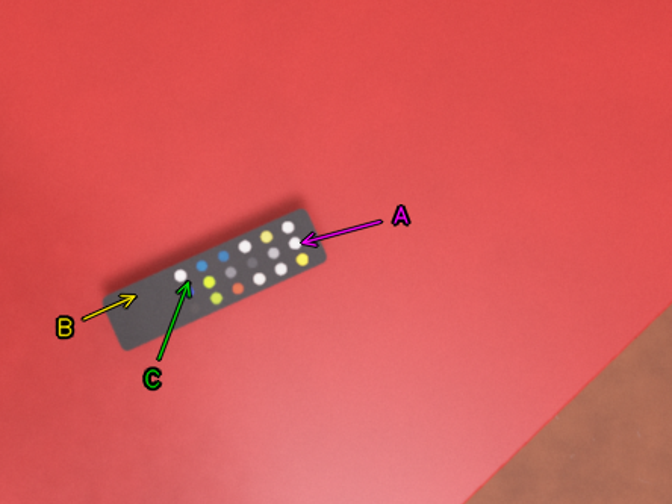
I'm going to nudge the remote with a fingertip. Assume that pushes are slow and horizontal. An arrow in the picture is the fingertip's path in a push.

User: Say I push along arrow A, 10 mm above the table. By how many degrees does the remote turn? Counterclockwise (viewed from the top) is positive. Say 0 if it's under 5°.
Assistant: 0
